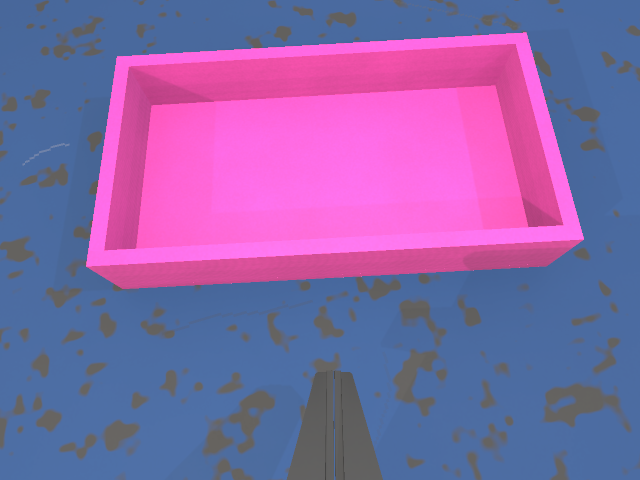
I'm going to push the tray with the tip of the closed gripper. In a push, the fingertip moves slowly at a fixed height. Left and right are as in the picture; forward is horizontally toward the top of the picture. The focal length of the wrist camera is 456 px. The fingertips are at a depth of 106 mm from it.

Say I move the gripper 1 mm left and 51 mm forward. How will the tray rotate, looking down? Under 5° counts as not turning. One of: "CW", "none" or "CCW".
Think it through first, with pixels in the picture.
The push goes from (333, 381) to (328, 186).
In the picture, it goes mostly up.
The center of mass is at (327, 165). Projected to the push's height, it's at (326, 148).
The push's line passes through the center of mass.
Pushing up, through the center of mass, slides it with almost no turn.
Answer: none
